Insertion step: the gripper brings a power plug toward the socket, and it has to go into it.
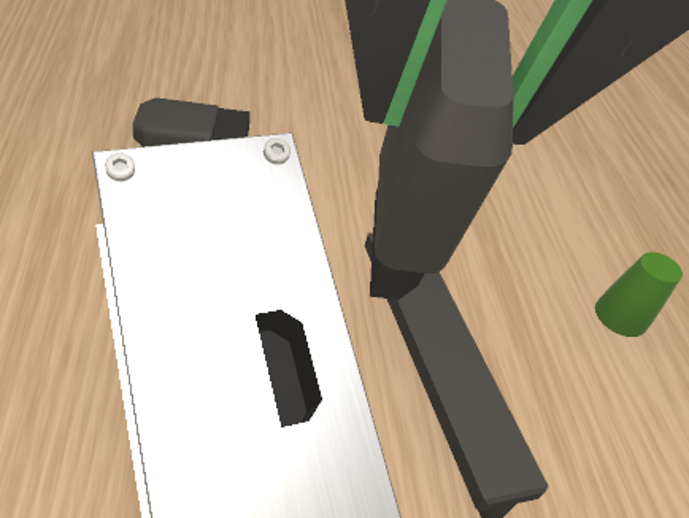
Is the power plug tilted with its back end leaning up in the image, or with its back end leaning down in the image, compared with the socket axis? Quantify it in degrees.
Up, 4.4 degrees

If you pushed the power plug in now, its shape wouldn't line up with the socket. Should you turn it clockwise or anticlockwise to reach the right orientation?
Turn it anticlockwise.

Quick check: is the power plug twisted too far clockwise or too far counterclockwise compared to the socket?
clockwise

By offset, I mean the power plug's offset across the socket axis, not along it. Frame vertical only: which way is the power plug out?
Toward the top

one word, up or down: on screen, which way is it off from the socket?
up
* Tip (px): (395, 246)
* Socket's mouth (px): (290, 364)
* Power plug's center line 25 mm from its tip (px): (426, 170)
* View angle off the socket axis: 18.1 degrees
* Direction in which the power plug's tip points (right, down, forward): [-0.05, 0.44, 0.90]
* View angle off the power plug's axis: 32.0 degrees
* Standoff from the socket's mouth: 17 mm
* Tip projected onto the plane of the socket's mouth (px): (369, 277)
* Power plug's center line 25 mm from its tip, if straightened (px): (449, 182)
